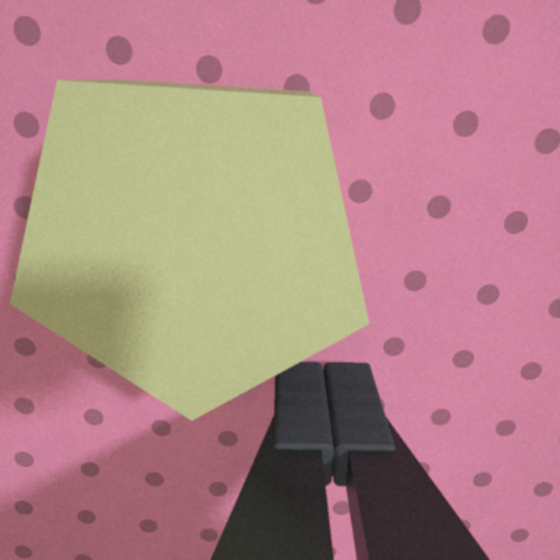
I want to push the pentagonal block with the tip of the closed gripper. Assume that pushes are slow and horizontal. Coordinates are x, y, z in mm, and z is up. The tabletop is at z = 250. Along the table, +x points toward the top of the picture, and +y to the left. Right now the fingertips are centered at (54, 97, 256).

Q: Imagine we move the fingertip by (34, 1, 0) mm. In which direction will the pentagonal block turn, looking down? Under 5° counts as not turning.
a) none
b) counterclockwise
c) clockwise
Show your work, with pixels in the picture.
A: The push goes from (322, 378) to (321, 229).
In the picture, it goes mostly up.
The center of mass is at (203, 232). Projected to the push's height, it's at (210, 220).
The push's line passes right of the center of mass.
Pushing up, right of the center of mass, turns it counterclockwise.
Answer: b

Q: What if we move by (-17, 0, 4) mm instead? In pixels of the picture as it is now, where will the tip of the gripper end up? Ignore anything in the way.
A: (320, 451)

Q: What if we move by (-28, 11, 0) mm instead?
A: (274, 477)

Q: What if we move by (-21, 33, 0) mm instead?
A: (181, 452)
